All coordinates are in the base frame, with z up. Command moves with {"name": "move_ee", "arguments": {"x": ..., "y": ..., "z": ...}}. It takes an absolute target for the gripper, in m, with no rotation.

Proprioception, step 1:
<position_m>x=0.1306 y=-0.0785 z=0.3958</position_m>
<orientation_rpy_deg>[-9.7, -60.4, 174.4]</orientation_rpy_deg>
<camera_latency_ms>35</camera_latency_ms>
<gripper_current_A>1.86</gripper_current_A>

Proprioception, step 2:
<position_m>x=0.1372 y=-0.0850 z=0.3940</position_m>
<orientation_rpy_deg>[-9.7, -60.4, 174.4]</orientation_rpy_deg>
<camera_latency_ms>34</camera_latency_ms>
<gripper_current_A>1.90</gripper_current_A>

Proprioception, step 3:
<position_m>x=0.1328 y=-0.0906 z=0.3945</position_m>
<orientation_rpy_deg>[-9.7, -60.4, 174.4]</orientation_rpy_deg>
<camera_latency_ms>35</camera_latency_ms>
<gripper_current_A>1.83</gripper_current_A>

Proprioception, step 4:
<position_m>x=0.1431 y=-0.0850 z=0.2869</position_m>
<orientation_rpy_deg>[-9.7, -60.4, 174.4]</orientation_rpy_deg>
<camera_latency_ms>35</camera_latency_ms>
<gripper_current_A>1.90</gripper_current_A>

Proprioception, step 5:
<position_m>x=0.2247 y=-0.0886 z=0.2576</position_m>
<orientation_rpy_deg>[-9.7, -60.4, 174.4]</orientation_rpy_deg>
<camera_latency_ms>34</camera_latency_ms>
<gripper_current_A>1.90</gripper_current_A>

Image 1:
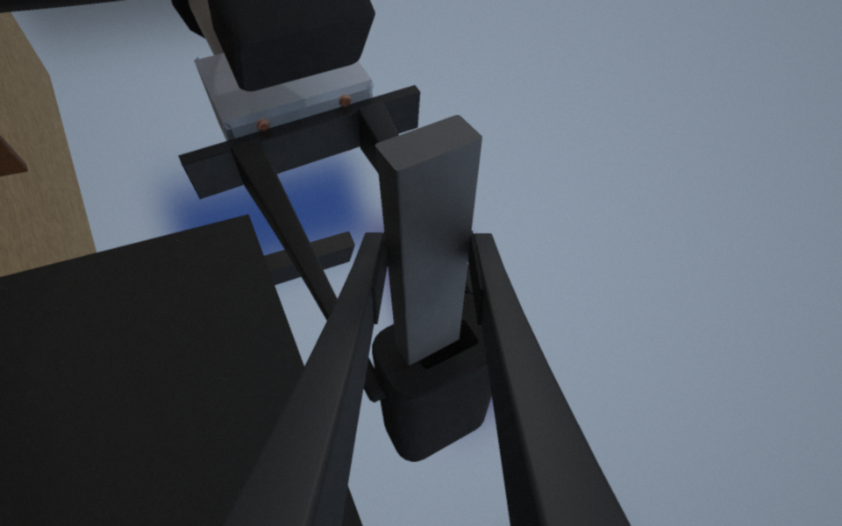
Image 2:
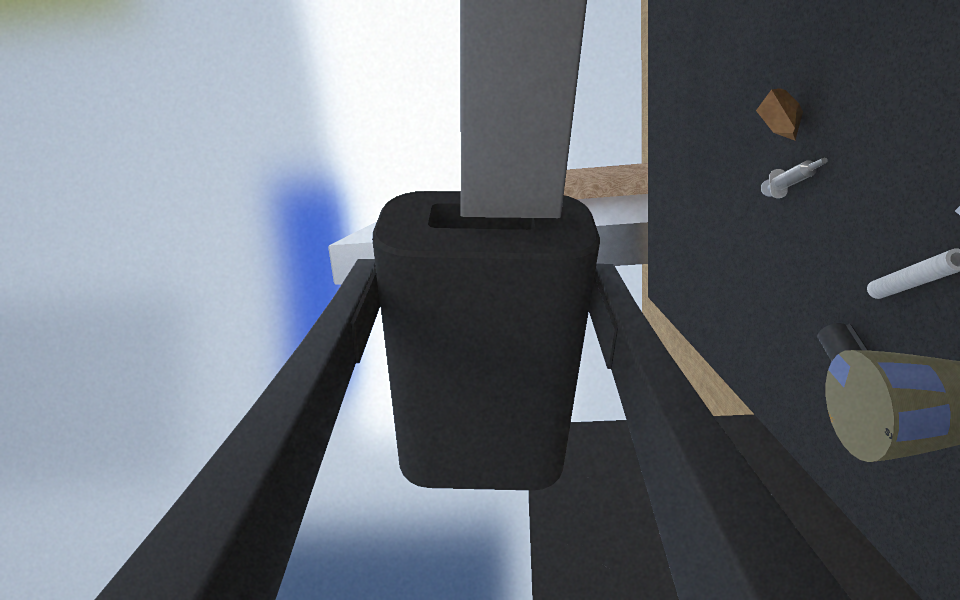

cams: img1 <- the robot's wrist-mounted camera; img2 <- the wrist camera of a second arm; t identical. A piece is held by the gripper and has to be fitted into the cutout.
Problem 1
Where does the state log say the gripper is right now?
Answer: x=0.2247 y=-0.0886 z=0.2576
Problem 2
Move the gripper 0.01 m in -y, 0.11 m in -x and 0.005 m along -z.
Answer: {"name": "move_ee", "arguments": {"x": 0.1147, "y": -0.0986, "z": 0.2526}}
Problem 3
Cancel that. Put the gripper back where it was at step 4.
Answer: {"name": "move_ee", "arguments": {"x": 0.1431, "y": -0.0850, "z": 0.2869}}
